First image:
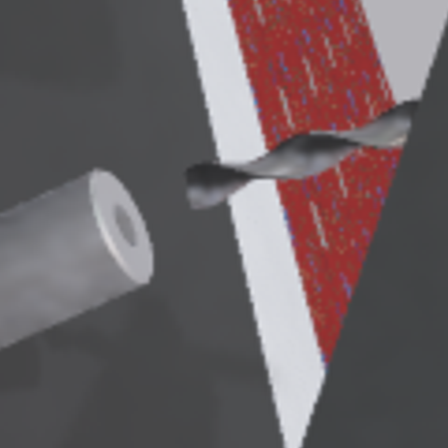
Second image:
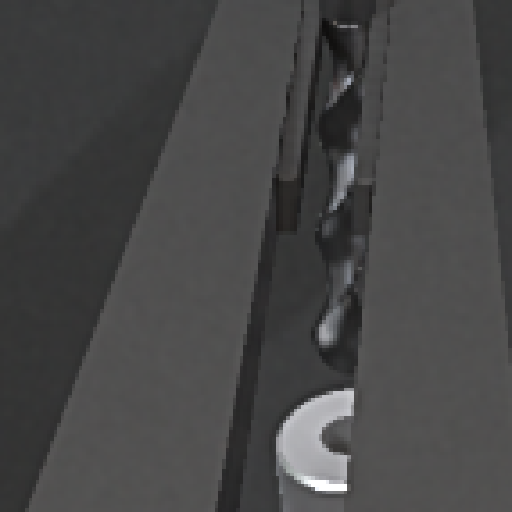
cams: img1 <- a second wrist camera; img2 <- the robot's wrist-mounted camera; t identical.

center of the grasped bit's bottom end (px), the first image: (190, 189)
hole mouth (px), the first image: (125, 224)
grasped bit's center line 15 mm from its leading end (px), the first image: (339, 144)
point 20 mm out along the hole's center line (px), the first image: (314, 138)
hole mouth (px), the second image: (348, 435)
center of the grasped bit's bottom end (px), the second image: (337, 360)
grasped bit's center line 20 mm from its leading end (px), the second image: (343, 164)
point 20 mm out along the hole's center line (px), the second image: (331, 228)
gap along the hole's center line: 7.2 mm
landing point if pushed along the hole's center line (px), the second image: (343, 432)
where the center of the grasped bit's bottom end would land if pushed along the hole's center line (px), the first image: (123, 219)

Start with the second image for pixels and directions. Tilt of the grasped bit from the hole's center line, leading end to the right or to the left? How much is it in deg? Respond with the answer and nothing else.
left, 5 degrees

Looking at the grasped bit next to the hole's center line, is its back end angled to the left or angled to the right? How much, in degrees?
right, 5 degrees

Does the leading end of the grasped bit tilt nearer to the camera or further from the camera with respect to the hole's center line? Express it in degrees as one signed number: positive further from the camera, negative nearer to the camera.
7

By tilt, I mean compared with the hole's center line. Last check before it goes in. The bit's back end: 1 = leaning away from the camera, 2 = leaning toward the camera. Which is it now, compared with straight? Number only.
2

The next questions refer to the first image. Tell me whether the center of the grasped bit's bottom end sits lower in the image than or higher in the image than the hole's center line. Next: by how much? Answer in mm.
higher, 0.5 mm
